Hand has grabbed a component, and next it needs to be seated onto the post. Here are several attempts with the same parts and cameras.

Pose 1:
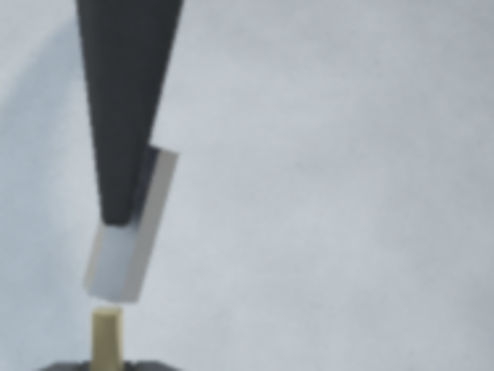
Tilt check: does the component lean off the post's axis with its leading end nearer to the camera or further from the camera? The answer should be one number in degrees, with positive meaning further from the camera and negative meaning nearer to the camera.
3.4
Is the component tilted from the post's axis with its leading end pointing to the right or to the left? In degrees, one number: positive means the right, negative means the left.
-15.2
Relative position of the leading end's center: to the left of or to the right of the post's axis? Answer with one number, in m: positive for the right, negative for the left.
0.0005
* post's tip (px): (107, 309)
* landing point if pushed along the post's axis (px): (109, 306)
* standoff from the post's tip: 0.0025 m

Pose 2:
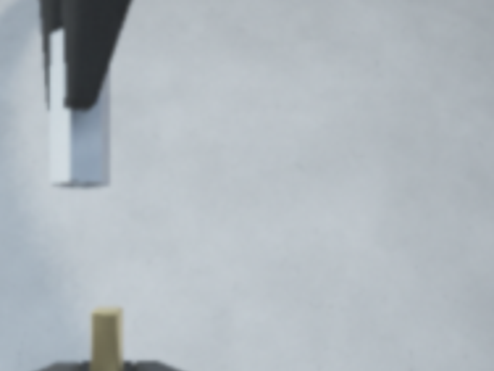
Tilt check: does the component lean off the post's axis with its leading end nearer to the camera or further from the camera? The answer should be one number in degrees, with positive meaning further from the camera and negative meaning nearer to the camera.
-6.8
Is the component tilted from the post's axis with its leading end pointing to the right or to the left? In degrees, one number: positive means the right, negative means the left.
-0.8
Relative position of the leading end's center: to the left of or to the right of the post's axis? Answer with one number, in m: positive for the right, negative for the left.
-0.0055
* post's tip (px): (107, 309)
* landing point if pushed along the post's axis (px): (82, 308)
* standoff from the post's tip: 0.0272 m
